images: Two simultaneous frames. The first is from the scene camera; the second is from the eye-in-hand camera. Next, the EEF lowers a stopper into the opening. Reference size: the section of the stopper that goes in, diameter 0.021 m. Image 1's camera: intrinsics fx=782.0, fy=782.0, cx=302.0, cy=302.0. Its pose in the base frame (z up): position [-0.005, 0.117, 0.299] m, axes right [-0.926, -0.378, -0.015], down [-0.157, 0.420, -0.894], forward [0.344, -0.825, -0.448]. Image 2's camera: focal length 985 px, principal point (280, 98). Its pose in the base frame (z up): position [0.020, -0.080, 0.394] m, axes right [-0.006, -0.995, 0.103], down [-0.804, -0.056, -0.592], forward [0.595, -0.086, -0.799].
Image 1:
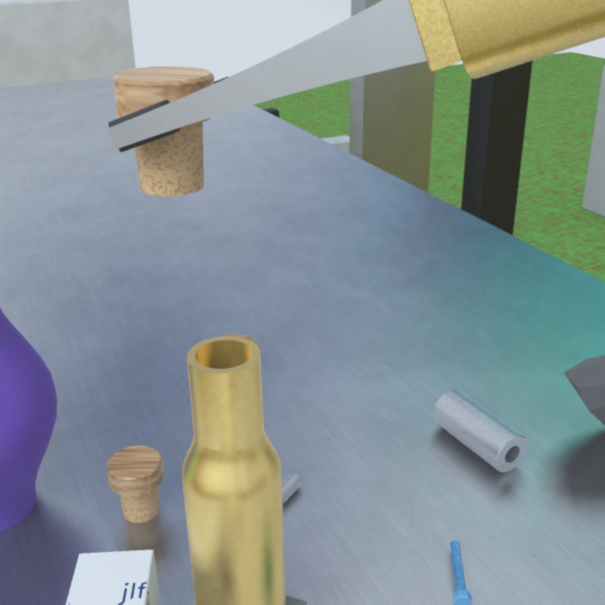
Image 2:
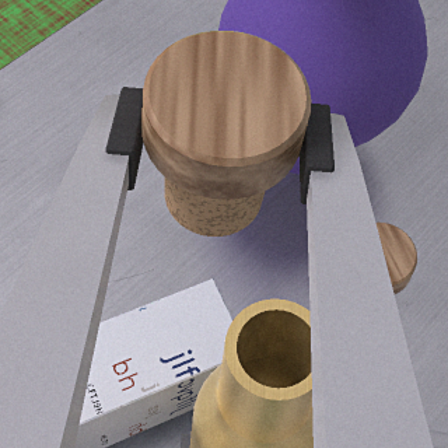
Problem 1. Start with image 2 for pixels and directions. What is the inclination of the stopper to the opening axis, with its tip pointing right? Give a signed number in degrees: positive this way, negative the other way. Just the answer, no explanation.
-1
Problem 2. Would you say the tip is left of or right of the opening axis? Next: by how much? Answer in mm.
Left, 20 mm
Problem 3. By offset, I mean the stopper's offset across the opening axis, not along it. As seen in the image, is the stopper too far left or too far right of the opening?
Too far left
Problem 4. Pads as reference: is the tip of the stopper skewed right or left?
Left
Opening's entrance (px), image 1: (223, 353)
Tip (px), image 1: (172, 186)
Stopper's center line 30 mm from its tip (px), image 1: (164, 89)
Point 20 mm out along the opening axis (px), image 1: (220, 306)
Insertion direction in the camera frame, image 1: [0.01, 0.89, 0.45]
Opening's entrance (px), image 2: (277, 347)
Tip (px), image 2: (213, 193)
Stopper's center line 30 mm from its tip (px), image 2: (226, 106)
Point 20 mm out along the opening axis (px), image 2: (285, 315)
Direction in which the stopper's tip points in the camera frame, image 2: [-0.13, 0.59, 0.80]
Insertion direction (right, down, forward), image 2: [-0.10, 0.59, 0.80]
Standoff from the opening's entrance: 71 mm
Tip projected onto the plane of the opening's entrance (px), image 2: (200, 334)
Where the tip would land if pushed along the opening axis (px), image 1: (190, 379)
